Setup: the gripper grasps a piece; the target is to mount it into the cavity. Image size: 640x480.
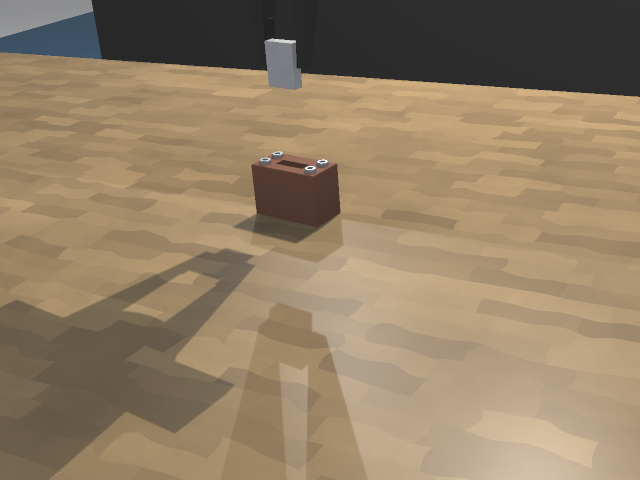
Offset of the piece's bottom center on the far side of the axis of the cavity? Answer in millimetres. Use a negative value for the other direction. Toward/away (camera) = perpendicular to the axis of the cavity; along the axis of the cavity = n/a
0

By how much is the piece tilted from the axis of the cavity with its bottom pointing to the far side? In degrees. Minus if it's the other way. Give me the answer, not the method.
+0.1
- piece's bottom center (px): (285, 86)
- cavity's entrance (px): (292, 164)
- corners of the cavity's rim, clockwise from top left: (275, 163), (283, 159), (309, 164), (302, 168)
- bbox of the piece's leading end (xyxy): [268, 83, 302, 90]
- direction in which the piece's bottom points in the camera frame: [0.07, 0.90, 0.42]
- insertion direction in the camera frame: [0.07, 0.90, 0.42]
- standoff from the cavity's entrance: 42 mm
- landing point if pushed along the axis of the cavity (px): (292, 164)
